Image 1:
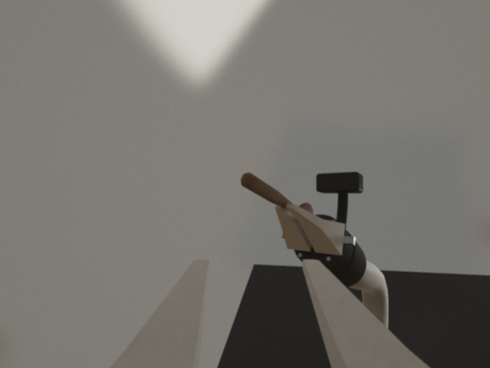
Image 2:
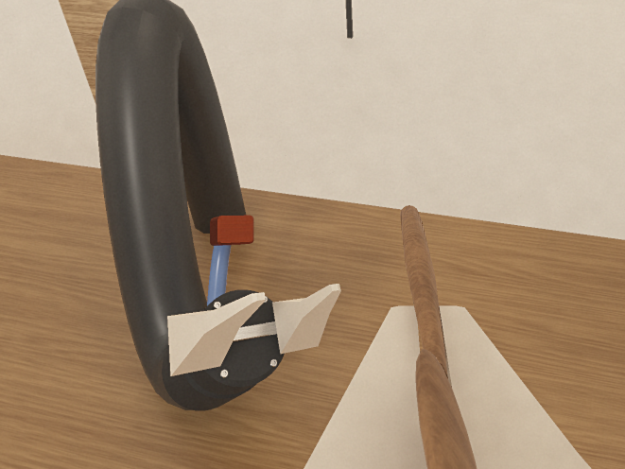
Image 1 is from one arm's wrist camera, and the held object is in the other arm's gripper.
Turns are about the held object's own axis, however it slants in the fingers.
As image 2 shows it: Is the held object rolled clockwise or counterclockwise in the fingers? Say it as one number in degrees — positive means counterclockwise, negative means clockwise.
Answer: 21
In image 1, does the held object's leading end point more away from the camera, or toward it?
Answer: Toward
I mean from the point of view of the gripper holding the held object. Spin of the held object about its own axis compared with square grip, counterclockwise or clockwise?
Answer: Counterclockwise
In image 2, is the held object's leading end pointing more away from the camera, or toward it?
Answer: Away
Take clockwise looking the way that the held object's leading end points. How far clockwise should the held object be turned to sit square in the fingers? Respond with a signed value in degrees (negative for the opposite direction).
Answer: 21
